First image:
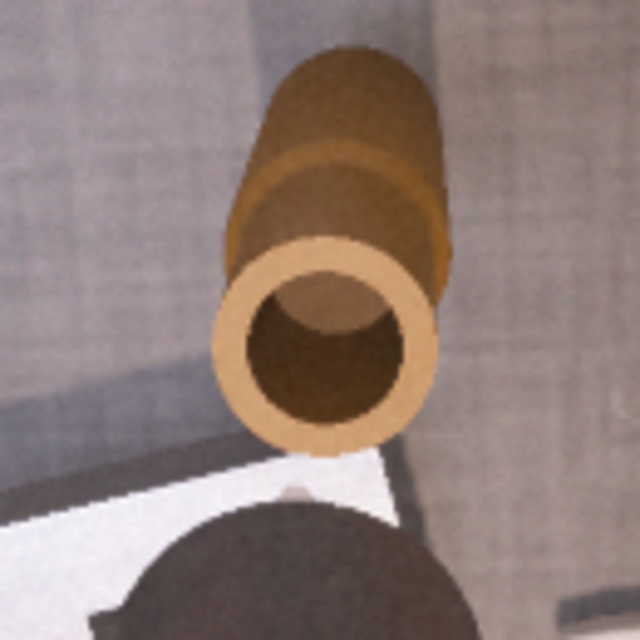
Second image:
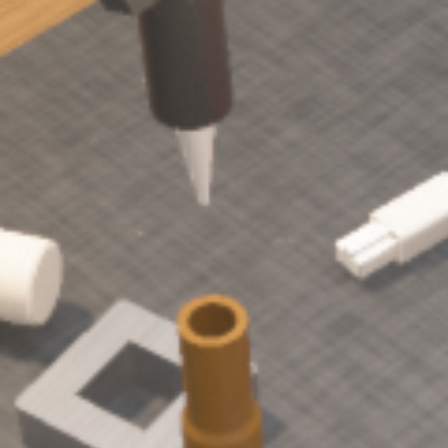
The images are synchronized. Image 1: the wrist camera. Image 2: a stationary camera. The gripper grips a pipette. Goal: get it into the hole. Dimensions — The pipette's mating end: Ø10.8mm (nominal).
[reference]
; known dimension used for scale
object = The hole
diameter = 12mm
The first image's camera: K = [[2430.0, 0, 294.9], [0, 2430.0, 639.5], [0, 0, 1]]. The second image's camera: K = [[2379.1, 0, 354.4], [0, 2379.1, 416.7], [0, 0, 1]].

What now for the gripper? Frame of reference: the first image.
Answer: Swing the pipette's tail end 2.4 degrees left, pivoting on its leading end. Shift the pipette 0.6 mm right. Then guide it straight in.
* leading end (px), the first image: [295, 500]
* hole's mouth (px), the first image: [324, 349]
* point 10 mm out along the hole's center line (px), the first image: [320, 382]
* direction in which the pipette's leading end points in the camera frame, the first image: [0.00, -0.34, 0.94]
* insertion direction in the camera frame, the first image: [0.04, -0.35, 0.93]
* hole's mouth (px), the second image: [212, 320]
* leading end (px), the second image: [203, 201]
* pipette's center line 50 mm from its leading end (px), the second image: [183, 36]
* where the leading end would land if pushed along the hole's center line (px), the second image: [214, 319]
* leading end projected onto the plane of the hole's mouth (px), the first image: [317, 348]
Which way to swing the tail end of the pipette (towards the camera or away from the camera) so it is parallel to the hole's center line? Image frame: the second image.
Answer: away
